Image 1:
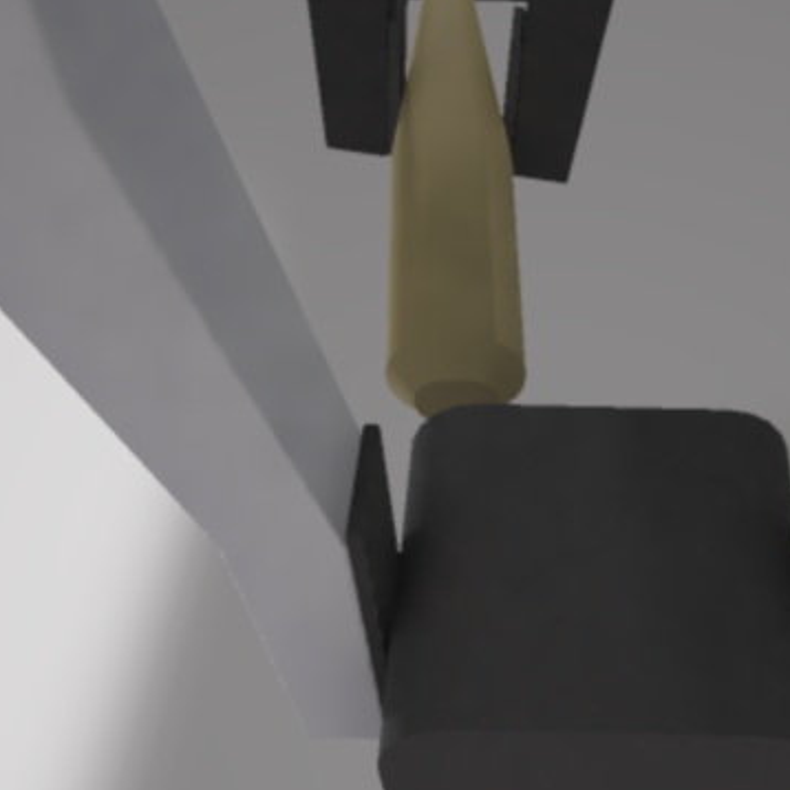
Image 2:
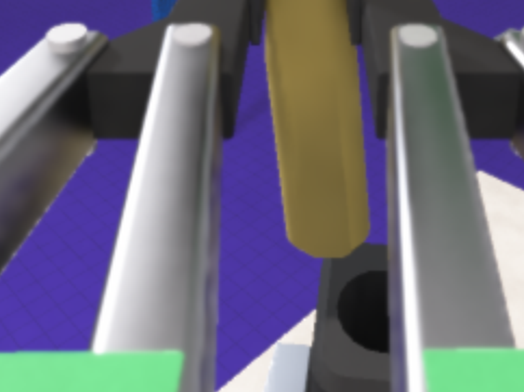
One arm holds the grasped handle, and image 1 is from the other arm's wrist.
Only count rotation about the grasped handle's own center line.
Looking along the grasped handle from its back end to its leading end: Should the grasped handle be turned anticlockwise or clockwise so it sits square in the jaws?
Anticlockwise
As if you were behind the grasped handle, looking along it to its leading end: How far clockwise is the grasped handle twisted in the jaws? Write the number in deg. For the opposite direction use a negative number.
4
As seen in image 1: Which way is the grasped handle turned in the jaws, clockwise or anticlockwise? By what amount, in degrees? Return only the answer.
Anticlockwise, 4 degrees
